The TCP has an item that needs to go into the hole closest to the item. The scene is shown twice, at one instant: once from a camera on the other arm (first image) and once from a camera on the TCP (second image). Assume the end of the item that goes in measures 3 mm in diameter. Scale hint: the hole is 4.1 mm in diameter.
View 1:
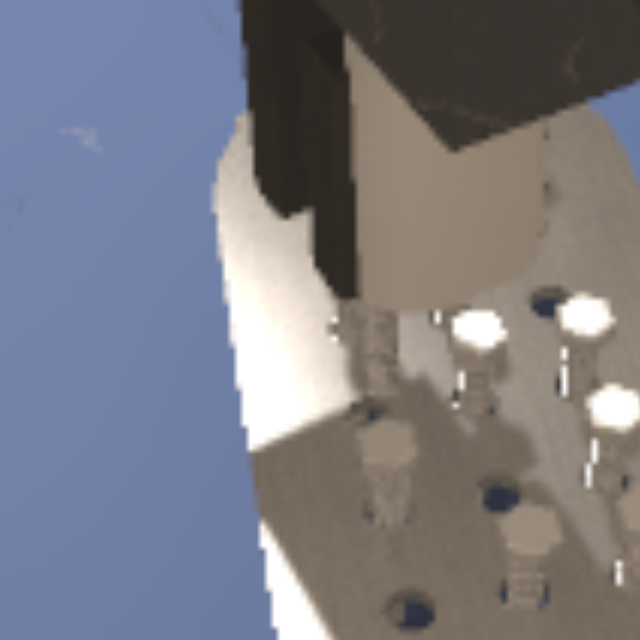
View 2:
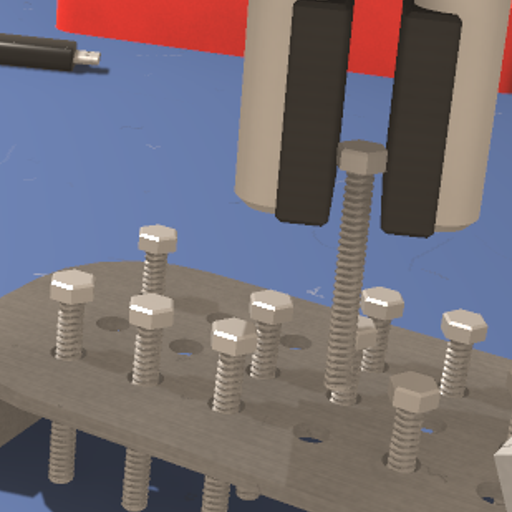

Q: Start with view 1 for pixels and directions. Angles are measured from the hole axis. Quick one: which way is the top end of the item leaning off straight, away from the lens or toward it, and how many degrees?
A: Away from the lens, 2°
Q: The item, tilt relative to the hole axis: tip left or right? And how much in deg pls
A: right, 1°
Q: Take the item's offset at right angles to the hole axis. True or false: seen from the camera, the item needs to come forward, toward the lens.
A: False
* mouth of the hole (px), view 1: (369, 415)
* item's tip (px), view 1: (381, 386)
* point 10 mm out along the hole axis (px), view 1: (367, 339)
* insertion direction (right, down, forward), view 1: [0.00, 0.73, 0.68]
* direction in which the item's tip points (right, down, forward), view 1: [0.01, 0.75, 0.66]
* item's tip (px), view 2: (337, 385)
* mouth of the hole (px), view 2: (311, 432)
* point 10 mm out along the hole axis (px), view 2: (323, 347)
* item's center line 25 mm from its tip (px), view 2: (362, 155)
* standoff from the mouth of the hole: 5.8 mm
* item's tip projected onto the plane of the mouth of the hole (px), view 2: (329, 434)
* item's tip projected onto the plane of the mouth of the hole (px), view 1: (381, 429)
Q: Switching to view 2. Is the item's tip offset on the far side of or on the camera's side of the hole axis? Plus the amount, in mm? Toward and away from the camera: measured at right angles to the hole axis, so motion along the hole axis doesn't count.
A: far side, 0.2 mm
